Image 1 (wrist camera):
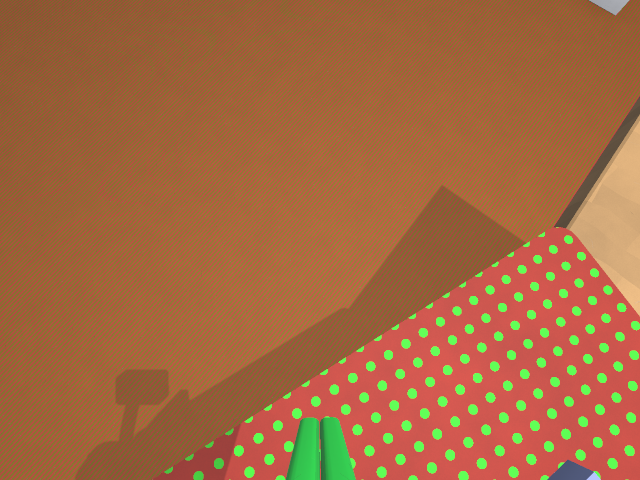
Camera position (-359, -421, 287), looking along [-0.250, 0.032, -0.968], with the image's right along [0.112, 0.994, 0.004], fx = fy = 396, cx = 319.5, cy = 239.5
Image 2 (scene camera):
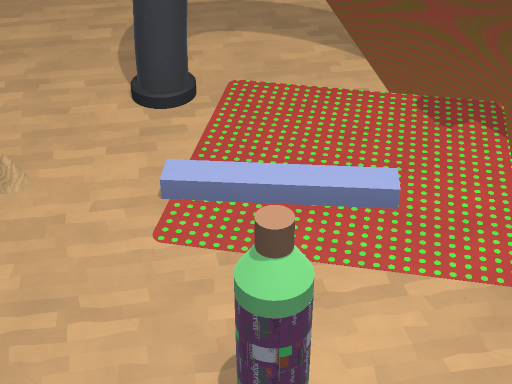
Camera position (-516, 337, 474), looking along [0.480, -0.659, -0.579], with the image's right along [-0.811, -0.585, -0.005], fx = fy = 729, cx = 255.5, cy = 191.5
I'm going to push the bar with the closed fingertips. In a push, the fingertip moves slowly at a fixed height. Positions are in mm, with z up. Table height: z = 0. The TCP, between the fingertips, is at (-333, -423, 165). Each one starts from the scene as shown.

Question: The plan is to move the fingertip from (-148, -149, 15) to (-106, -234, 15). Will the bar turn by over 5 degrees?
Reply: Yes

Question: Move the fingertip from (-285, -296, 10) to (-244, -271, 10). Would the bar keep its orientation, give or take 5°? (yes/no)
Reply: yes

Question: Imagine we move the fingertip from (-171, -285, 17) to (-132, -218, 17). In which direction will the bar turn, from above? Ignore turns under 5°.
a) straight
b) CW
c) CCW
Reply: a
